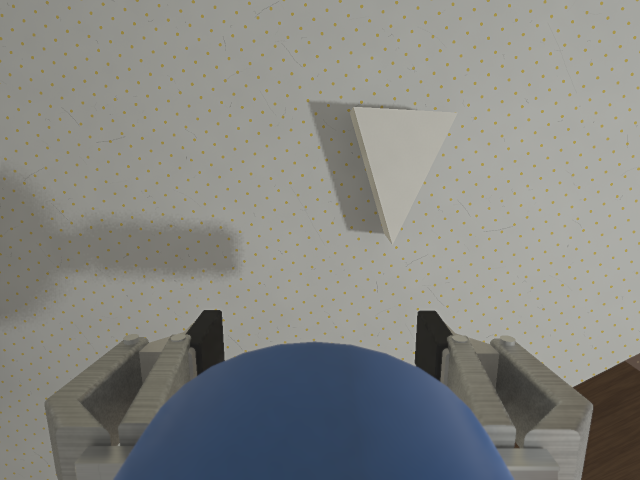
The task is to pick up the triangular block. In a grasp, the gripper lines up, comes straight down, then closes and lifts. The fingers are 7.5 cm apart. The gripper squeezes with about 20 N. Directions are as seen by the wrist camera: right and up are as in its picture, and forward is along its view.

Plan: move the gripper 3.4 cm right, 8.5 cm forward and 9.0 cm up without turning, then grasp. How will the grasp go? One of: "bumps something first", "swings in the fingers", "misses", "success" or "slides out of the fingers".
success

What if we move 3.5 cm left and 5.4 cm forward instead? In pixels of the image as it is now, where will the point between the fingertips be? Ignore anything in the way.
(253, 311)

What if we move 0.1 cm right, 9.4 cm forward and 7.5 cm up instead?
(321, 181)

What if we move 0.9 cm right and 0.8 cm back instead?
(344, 342)

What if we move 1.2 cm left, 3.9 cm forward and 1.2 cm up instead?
(294, 292)
